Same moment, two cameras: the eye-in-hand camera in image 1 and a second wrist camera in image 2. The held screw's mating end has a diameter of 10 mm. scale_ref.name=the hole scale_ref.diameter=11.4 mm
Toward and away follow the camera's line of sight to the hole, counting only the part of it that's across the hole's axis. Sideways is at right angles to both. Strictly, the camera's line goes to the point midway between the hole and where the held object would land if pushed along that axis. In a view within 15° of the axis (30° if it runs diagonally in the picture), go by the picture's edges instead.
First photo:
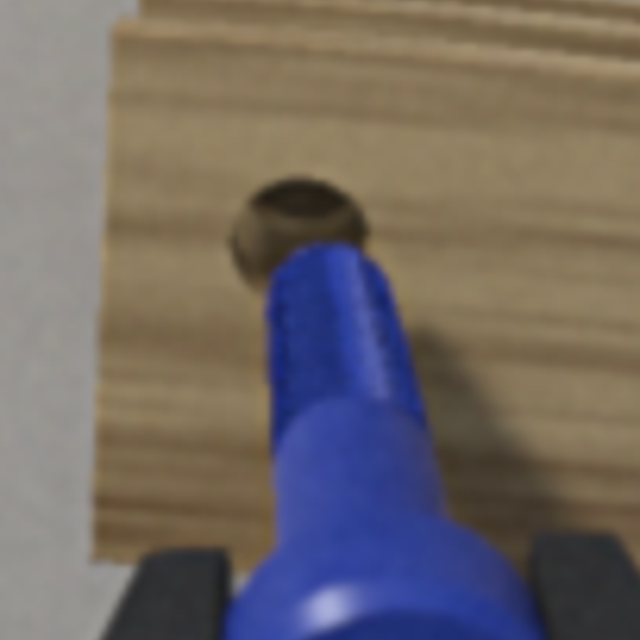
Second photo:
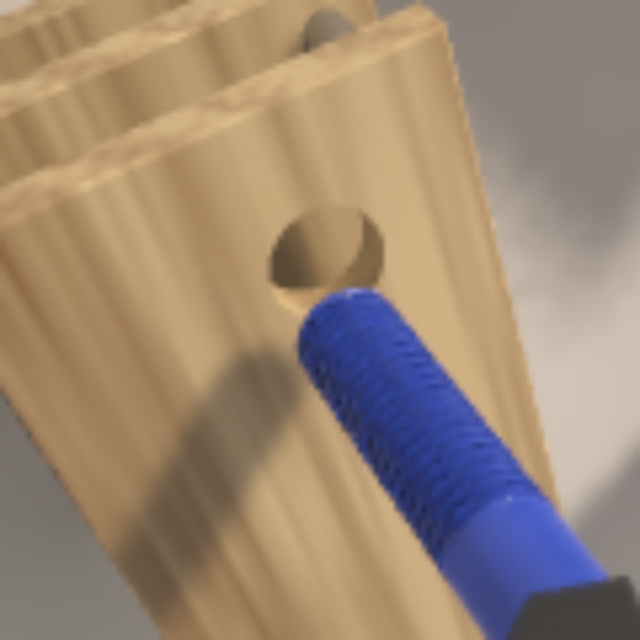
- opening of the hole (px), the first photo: x=300, y=244
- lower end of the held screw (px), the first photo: x=328, y=302
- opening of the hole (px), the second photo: x=328, y=263
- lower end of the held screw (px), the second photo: x=346, y=334
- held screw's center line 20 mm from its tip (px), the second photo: x=442, y=466
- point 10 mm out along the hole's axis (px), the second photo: x=368, y=316
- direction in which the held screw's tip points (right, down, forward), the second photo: [-0.45, -0.65, 0.62]
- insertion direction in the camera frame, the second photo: [-0.43, -0.62, 0.66]
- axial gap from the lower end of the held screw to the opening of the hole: 7.6 mm
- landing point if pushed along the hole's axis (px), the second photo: x=316, y=294
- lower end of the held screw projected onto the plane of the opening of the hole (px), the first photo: x=329, y=270
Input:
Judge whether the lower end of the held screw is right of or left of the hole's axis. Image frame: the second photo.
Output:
left
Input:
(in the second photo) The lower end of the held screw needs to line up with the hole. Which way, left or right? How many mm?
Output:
2.5 mm right
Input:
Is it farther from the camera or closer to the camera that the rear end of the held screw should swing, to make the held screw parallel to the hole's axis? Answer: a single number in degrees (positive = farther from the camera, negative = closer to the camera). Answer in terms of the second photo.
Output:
-3
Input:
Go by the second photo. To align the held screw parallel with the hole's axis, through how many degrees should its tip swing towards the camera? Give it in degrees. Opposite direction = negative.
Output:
-3
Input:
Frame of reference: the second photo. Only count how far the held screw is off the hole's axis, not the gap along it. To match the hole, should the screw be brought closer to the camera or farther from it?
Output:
Closer
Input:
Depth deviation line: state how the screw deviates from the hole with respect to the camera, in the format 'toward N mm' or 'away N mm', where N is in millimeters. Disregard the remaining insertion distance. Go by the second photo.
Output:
away 1.9 mm
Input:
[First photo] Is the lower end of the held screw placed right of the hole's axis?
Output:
yes
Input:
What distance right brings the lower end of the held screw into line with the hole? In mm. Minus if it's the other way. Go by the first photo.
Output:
-2.3
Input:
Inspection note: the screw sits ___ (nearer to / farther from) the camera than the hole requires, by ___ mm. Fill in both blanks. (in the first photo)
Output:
Farther from, 2.1 mm
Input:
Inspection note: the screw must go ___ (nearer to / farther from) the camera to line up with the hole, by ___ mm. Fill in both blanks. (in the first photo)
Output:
Nearer to, 2.1 mm
